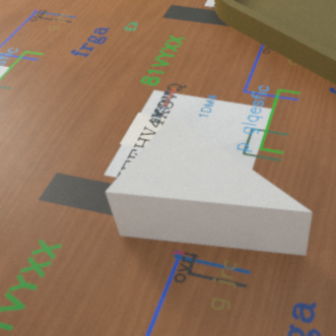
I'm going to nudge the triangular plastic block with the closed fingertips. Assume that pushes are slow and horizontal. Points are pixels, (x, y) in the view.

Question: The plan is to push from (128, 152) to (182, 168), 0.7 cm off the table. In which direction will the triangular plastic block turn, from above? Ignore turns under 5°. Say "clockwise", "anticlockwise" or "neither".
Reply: clockwise
